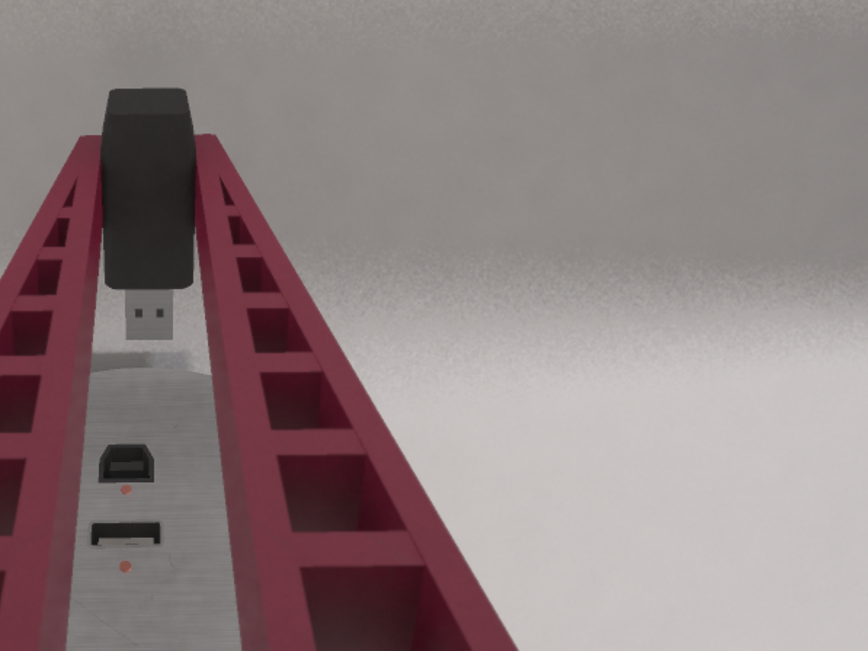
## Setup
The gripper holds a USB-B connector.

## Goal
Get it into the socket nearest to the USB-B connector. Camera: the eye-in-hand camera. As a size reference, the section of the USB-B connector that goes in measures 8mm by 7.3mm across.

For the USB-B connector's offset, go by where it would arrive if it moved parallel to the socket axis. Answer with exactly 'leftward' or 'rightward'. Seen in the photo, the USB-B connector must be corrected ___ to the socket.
leftward
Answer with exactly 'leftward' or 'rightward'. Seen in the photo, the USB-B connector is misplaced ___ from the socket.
rightward
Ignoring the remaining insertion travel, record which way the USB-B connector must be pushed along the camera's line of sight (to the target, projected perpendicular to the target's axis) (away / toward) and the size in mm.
Away, 3 mm
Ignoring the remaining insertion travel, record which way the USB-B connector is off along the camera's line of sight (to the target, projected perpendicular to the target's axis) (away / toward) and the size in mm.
Toward, 3 mm
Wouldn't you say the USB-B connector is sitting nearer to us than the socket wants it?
Yes
